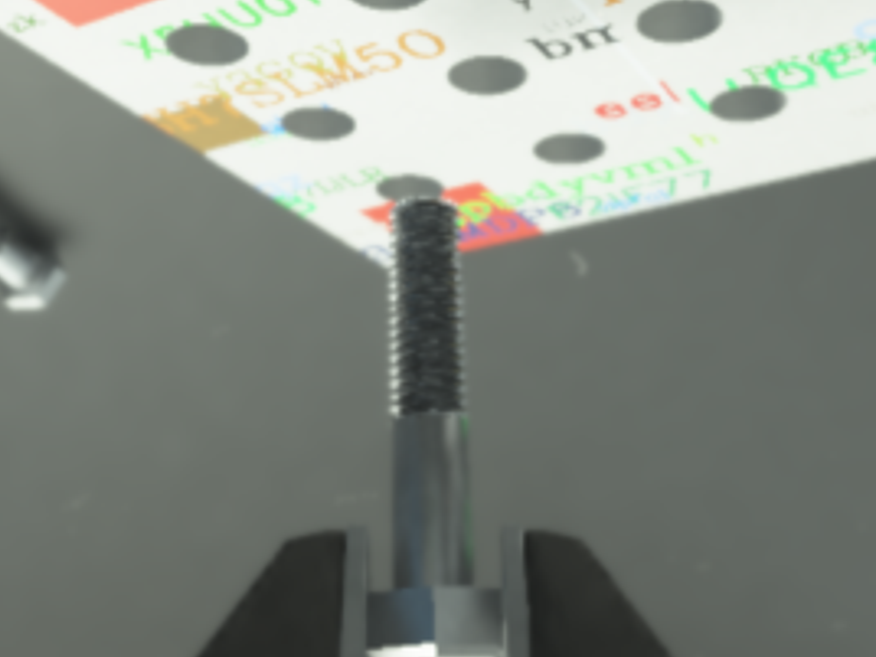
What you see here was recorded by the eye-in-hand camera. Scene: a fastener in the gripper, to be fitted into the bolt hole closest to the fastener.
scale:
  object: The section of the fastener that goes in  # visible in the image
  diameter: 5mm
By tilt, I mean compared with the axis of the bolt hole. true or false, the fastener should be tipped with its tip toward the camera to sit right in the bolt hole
false
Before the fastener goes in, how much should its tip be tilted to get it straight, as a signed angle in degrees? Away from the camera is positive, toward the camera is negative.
+3°
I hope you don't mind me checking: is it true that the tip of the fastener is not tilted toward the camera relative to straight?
No
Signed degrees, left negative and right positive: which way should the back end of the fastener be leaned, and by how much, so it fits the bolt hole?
-2°
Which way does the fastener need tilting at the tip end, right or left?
Right
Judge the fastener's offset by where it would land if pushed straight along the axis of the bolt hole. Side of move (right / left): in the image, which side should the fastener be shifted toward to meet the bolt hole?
Right
